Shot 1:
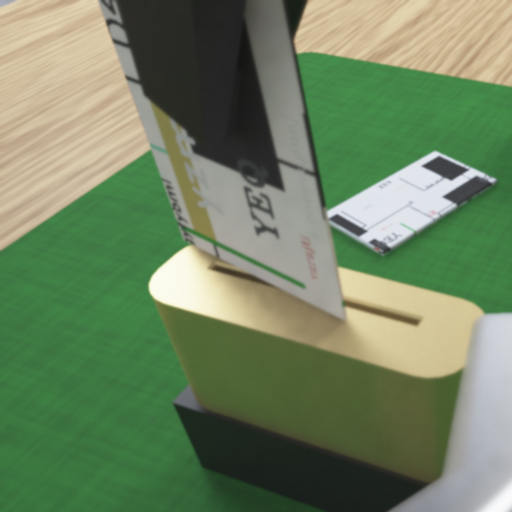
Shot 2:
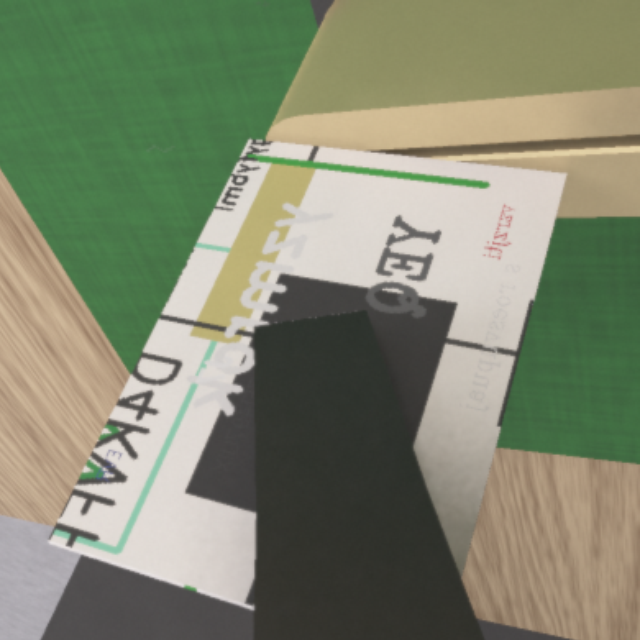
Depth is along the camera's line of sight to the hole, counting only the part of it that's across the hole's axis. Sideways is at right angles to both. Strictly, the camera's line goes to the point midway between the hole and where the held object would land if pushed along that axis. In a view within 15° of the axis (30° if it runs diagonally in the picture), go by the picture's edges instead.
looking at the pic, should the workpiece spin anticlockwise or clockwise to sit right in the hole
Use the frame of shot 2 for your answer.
anticlockwise
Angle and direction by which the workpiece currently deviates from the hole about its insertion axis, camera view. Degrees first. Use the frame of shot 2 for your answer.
12° clockwise
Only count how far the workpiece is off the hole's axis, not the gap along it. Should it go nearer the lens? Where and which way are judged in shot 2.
Yes
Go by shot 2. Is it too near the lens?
No
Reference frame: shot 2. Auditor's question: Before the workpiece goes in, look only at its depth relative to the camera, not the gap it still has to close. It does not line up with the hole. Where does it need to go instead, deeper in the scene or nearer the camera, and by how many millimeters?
Nearer the camera, 6 mm
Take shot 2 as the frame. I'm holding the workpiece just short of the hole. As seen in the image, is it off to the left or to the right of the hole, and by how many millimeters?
To the left, 13 mm
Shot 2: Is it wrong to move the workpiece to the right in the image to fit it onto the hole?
No
